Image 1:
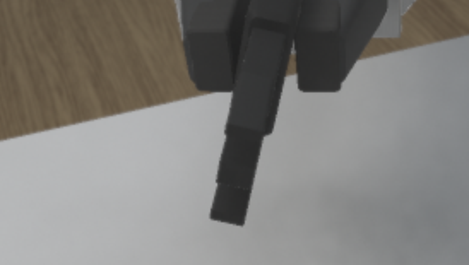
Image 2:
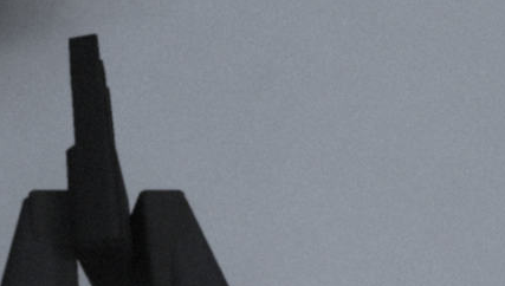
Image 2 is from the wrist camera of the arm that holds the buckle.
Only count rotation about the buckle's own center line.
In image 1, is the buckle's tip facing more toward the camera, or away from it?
toward
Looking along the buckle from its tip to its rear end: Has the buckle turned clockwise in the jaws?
yes
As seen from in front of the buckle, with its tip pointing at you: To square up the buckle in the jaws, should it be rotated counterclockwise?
yes
